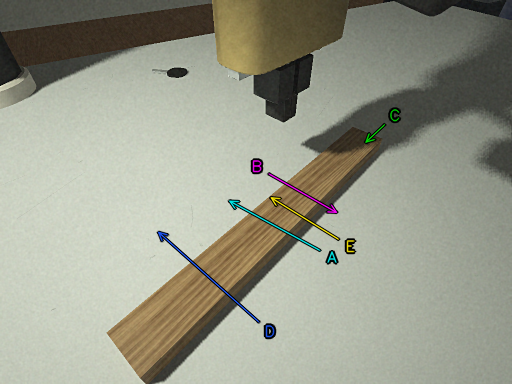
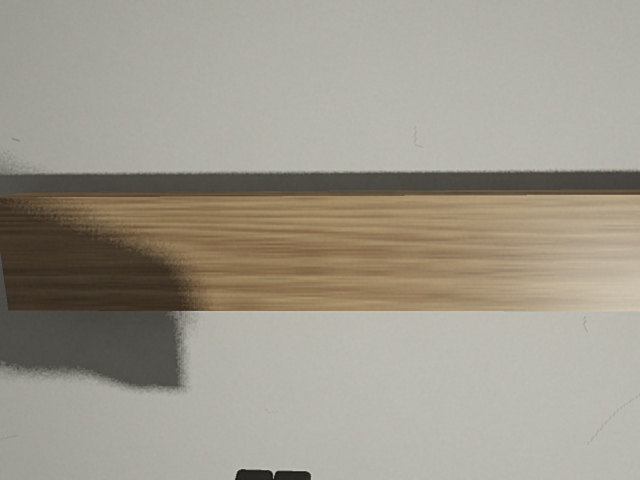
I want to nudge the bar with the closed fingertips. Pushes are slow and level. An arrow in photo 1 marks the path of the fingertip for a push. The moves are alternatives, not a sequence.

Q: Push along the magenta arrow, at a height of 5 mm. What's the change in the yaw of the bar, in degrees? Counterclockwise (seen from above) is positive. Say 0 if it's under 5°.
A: -23

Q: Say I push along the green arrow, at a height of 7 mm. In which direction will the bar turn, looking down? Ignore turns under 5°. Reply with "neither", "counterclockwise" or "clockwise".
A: neither
